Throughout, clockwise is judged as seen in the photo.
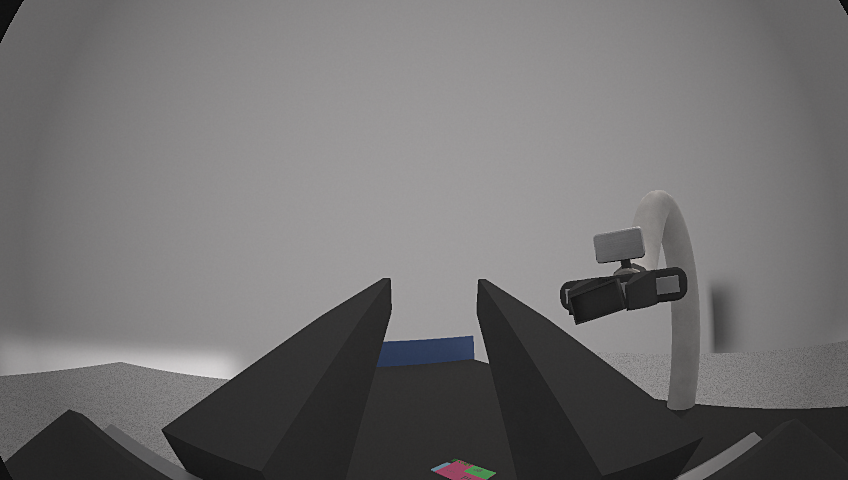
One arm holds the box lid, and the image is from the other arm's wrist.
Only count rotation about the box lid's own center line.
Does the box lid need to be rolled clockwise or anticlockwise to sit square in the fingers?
Clockwise

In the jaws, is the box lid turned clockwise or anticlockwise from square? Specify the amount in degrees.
13 degrees anticlockwise
